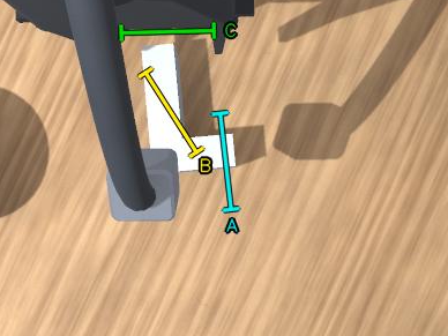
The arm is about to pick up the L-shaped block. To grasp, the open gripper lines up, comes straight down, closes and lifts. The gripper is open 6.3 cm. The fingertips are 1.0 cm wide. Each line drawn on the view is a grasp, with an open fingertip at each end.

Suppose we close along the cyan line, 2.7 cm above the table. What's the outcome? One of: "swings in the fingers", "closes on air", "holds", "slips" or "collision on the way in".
holds
